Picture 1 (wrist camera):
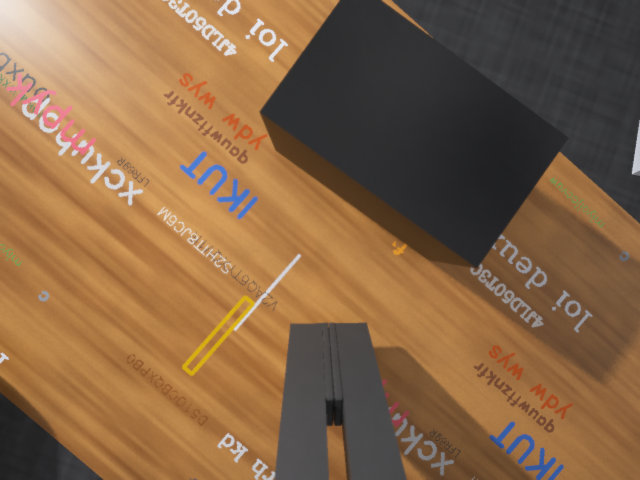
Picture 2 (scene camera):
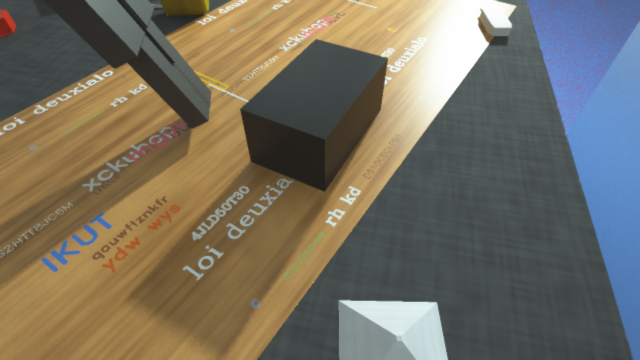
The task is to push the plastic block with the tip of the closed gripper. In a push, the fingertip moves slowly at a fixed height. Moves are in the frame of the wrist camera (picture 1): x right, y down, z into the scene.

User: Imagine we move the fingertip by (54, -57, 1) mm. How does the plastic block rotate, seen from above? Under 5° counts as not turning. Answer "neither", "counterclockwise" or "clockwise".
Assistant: counterclockwise

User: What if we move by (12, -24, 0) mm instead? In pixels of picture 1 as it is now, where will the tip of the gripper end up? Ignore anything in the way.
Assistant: (358, 275)
